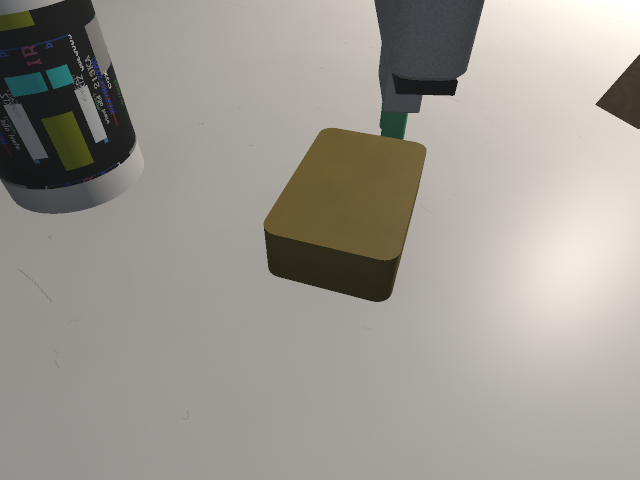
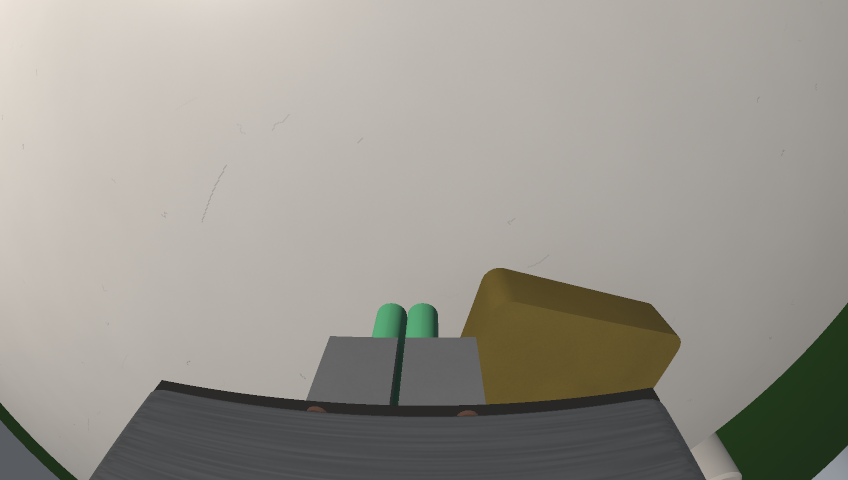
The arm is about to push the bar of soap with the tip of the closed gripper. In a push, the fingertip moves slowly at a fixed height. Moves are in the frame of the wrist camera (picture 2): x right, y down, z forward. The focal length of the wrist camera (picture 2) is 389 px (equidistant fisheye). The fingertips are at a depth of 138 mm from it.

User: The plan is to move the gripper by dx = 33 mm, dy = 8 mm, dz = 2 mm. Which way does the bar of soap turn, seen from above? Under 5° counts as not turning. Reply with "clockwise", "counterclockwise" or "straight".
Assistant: straight
